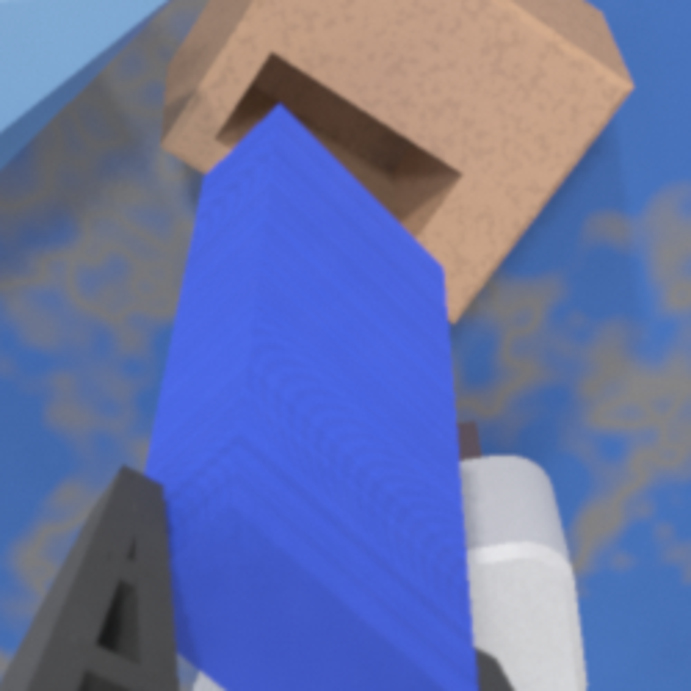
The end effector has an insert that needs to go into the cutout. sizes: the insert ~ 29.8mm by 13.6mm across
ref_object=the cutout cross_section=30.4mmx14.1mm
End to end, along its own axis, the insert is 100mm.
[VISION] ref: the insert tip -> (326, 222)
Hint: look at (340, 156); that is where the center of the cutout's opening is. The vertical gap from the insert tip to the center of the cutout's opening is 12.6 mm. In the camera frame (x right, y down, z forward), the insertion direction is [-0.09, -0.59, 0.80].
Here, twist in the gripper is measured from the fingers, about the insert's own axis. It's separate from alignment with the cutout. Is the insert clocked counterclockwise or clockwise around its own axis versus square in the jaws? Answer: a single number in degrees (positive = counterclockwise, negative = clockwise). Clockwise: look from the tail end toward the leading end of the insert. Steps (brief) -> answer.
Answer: Across its leading end, its midline runs from (241, 140) to (406, 300)
Square in the fingers, that would run from (226, 158) to (421, 283)
So it's rolled about 12° clockwise
=> -12

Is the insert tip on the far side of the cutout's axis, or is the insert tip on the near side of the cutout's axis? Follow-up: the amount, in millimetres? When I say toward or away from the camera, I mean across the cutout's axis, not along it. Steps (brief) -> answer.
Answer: Leading end at (326, 222), cutout at (340, 156)
Gap along the axis ≈ 12.6 mm
Pushed straight in, it lands at (323, 182)
Its miss has a component of 24.8 px to the far side
Scale that way ≈ 7.11 px/mm
Offset = 24.8 / 7.11 = 3.5 mm
=> Far side, 3.5 mm

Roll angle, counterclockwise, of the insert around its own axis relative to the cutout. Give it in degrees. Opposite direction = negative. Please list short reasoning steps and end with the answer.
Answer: Across its leading end, its midline runs from (241, 140) to (406, 300)
Matched to the cutout, that would run from (226, 158) to (421, 283)
So it's rolled about 12° clockwise
=> -12

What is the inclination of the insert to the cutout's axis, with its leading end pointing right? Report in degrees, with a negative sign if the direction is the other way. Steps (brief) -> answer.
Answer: Leading end at (326, 222)
50 mm back along its center line: (317, 399)
If it were straight, that would be at (341, 419)
The difference has a component of 22.0 px left
At about 9.35 px/mm, that's 22.0 / 9.35 = 2.4 mm
Its tail end leans asin(2.4 / 50) = 3° that way, so its leading end points right
=> 3

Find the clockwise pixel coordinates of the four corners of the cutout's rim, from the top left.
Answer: (271, 50), (463, 174), (404, 255), (213, 138)

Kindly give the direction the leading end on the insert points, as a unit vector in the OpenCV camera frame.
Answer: [-0.04, -0.55, 0.83]

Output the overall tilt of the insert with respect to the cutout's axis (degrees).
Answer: 4°
